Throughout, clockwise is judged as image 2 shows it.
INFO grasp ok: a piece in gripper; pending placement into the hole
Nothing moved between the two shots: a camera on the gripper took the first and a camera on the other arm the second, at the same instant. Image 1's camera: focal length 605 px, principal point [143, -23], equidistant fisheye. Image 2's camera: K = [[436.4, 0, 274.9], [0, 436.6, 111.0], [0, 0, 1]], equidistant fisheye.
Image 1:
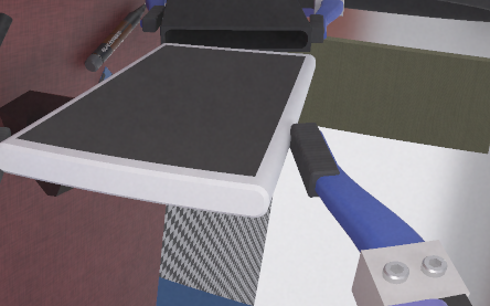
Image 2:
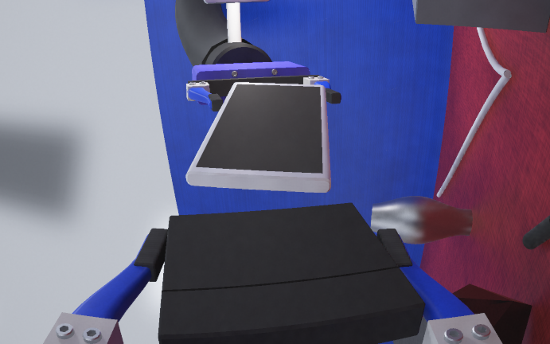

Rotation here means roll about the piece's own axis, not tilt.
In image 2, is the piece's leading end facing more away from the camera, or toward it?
toward

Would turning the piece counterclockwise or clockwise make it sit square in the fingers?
clockwise
